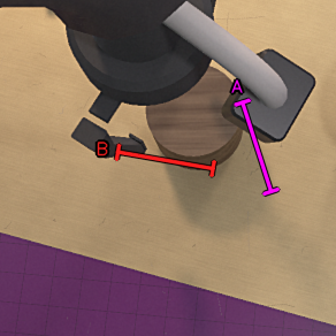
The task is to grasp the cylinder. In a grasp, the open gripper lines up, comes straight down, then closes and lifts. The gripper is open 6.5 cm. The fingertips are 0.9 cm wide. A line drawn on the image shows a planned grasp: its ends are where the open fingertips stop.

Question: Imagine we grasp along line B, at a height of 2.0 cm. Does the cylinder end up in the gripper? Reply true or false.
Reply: false
